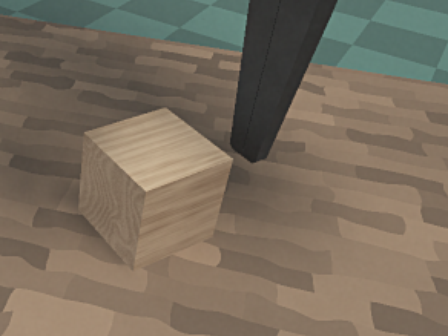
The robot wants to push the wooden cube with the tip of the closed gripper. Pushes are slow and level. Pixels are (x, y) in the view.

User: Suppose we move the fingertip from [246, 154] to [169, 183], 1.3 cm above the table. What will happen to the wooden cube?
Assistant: It slides along with almost no turn.
